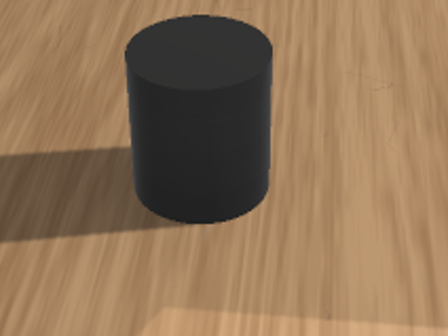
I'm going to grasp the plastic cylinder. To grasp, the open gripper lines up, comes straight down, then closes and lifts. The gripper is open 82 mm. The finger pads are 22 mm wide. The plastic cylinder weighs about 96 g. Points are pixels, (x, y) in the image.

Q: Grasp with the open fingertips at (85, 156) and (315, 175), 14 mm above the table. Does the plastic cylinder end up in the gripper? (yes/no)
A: yes
